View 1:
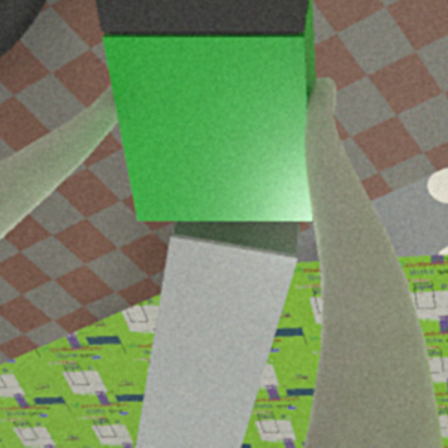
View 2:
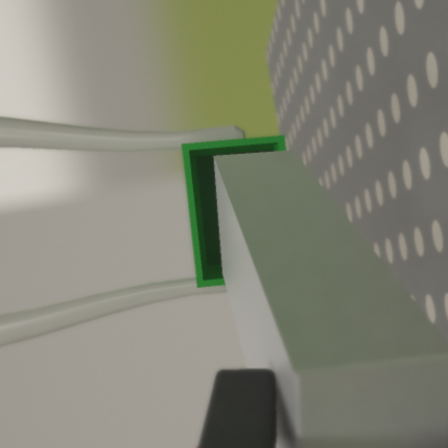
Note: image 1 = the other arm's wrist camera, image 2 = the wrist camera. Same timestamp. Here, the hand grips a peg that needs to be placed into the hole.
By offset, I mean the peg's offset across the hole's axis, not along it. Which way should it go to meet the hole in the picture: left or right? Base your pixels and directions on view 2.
Left

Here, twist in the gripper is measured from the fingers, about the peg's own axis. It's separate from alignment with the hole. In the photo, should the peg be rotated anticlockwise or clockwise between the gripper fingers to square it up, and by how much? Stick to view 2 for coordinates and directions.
It should be rotated 2° clockwise between the fingers.

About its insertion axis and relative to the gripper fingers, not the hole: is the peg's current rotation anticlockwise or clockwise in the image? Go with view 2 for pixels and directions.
anticlockwise

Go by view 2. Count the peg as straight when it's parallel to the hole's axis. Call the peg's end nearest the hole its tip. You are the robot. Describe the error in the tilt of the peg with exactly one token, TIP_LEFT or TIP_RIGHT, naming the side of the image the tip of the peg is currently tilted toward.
TIP_LEFT

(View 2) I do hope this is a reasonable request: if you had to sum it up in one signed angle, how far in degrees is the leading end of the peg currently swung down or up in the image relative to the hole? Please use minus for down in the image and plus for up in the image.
+14°
